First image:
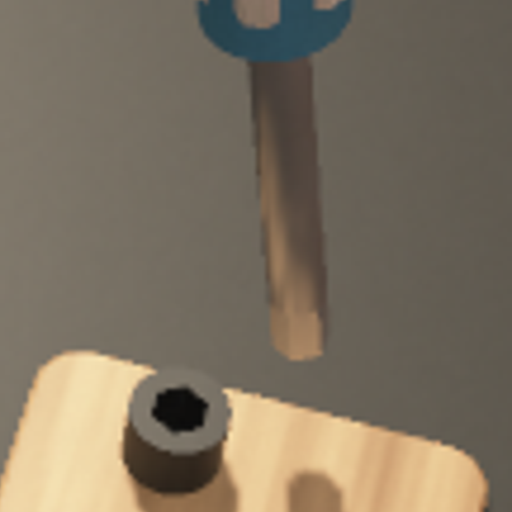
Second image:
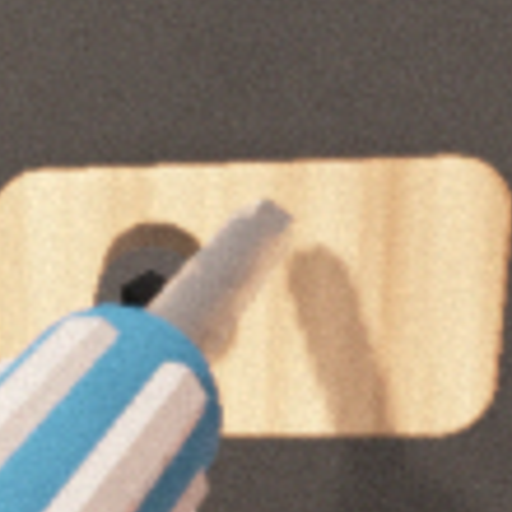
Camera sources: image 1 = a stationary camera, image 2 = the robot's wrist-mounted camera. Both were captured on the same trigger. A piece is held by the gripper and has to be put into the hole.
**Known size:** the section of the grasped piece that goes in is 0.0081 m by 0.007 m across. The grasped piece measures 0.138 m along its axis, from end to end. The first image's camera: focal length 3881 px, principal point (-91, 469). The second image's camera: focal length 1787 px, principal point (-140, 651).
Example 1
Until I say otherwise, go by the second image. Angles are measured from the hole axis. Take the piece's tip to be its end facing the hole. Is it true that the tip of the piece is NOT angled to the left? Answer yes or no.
yes

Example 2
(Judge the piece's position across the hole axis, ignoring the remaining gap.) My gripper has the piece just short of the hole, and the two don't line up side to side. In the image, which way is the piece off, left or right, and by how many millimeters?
Right, 12.7 mm

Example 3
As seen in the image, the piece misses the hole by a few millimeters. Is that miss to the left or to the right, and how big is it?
To the right, 12.7 mm

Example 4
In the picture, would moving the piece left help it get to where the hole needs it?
Yes

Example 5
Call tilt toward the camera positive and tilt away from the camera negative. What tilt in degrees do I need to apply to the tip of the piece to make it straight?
+2°

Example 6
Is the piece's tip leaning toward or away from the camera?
It's leaning away from the camera.

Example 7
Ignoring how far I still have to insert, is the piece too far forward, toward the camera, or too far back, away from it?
It's too far forward.

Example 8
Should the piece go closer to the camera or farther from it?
Farther
